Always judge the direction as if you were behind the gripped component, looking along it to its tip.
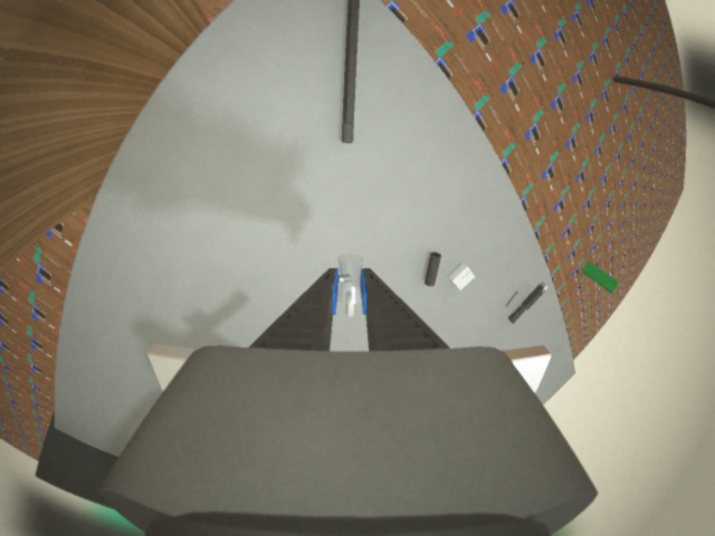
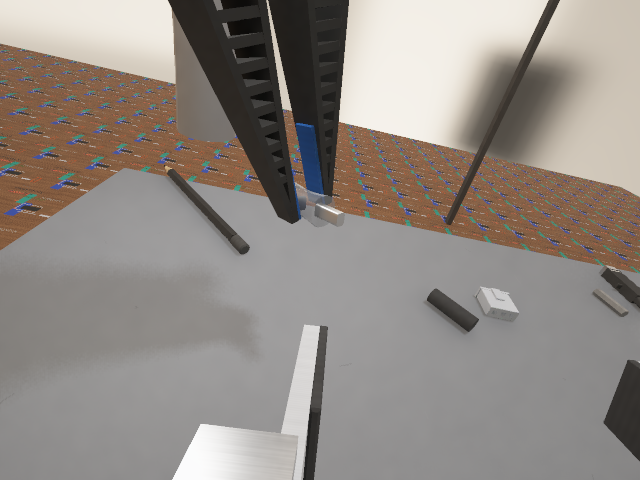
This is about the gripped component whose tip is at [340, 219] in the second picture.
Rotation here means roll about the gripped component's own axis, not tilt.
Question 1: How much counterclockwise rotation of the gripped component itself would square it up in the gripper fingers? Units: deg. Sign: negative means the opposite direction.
-17

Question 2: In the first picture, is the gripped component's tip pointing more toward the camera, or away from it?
Away

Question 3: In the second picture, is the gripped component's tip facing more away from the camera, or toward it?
Toward
